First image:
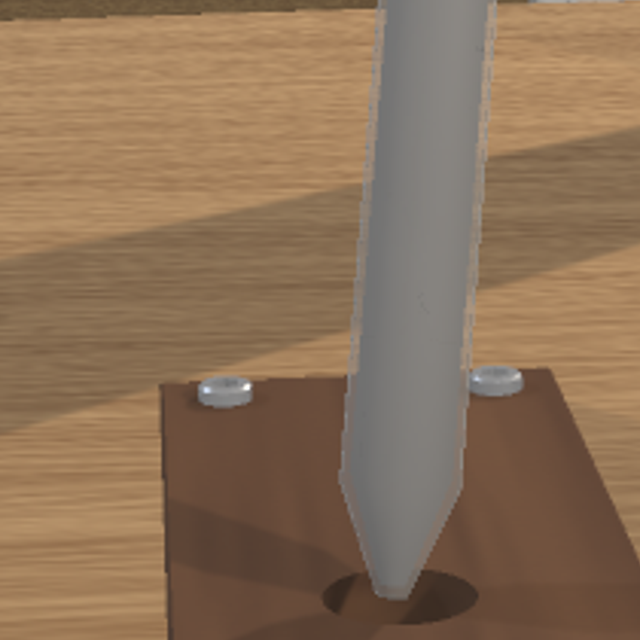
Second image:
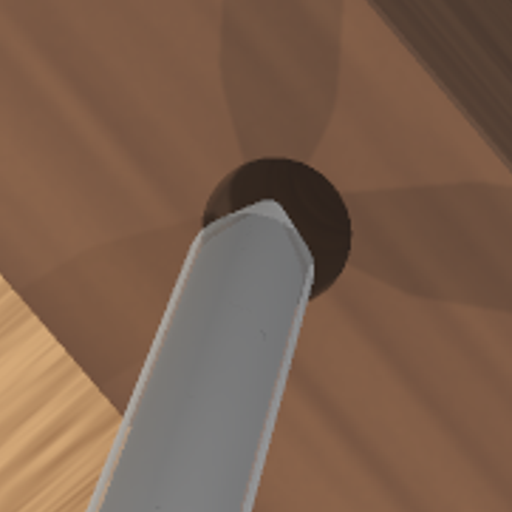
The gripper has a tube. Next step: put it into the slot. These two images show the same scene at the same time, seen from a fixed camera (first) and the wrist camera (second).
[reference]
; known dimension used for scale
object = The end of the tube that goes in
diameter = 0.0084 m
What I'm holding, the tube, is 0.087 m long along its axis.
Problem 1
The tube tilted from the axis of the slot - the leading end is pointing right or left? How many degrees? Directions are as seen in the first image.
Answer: 6 degrees left
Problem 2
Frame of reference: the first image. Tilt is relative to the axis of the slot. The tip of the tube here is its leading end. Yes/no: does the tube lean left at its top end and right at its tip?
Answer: no
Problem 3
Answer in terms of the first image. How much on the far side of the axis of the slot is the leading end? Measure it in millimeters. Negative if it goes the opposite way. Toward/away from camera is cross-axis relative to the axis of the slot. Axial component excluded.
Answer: -1.5
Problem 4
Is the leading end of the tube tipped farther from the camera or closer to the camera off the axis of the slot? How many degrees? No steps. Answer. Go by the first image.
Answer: 17 degrees closer
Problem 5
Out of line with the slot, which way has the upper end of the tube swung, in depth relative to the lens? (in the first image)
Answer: Away from the lens
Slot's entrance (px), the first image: (399, 596)
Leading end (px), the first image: (391, 597)
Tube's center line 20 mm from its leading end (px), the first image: (414, 304)
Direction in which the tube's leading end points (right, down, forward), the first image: [-0.08, 0.99, -0.12]
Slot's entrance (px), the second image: (276, 233)
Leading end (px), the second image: (268, 213)
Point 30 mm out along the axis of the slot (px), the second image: (129, 353)
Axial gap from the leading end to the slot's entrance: 0.5 mm
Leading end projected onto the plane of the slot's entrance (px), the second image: (270, 211)
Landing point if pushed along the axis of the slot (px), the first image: (391, 603)
